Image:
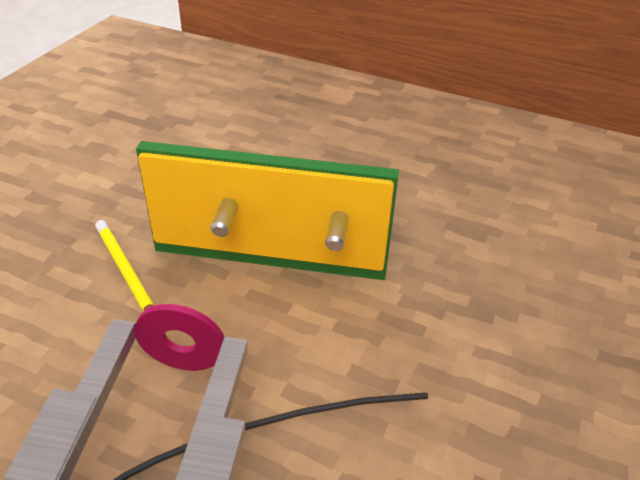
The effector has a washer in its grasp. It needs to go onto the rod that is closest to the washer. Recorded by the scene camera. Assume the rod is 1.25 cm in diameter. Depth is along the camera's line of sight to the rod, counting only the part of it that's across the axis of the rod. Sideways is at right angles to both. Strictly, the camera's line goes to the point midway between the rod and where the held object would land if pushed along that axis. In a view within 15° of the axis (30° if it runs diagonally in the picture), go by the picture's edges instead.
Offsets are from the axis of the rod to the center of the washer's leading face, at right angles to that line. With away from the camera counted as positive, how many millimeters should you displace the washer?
-4.4 mm
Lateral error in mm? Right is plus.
3.1 mm
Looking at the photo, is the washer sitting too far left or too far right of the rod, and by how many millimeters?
Too far right, 3.1 mm
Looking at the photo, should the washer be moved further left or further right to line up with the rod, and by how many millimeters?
Further left, 3.1 mm
